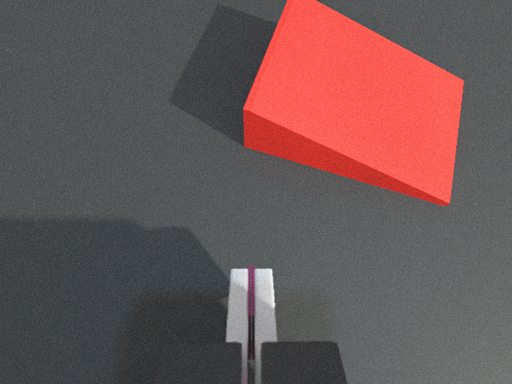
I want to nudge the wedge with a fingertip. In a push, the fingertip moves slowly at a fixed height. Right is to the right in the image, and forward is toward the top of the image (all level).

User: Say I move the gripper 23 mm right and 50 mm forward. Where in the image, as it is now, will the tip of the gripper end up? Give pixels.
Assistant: (322, 129)

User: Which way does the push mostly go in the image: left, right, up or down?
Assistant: up

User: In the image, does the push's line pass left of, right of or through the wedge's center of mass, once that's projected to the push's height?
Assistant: Through it

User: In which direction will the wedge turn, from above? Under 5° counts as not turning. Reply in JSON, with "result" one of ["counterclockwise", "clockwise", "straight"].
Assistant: {"result": "straight"}
